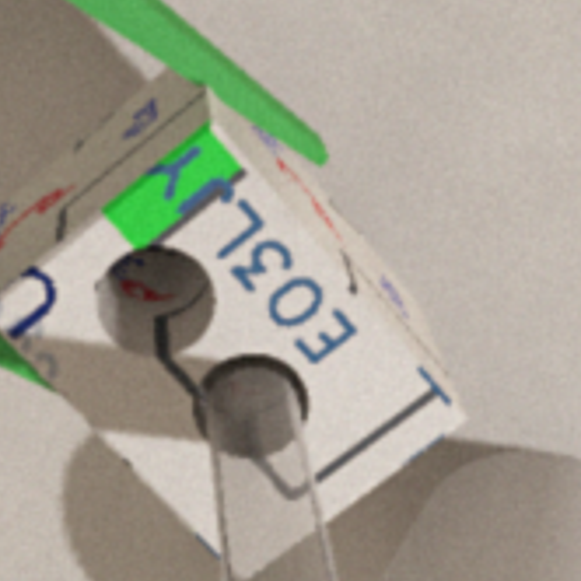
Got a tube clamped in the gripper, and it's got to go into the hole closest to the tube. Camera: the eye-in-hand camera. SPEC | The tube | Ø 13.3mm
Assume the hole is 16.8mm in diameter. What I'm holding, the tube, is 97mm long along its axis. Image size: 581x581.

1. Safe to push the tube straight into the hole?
Yes. It's lined up and straight, so push it straight in.
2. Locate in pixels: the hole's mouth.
x=251, y=406
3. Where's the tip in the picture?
x=251, y=407
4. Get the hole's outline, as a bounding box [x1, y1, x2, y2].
[192, 352, 309, 458]
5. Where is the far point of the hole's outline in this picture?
x=259, y=458
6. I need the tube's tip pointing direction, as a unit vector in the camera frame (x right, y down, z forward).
[-0.02, -0.43, 0.90]
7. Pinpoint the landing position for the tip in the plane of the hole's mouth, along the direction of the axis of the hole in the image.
x=251, y=406
